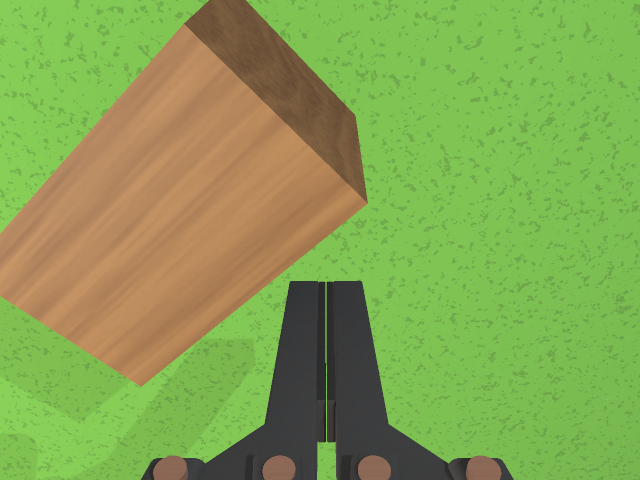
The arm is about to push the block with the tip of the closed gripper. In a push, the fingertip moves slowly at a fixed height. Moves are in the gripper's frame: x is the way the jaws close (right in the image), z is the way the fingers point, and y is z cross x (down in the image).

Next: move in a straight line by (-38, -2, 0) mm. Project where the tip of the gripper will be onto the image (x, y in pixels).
(152, 294)

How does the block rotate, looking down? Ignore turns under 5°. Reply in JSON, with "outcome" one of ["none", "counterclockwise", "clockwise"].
{"outcome": "clockwise"}

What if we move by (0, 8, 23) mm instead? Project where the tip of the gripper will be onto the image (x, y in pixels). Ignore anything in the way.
(325, 269)

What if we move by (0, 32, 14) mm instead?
(326, 362)

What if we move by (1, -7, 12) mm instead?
(329, 245)
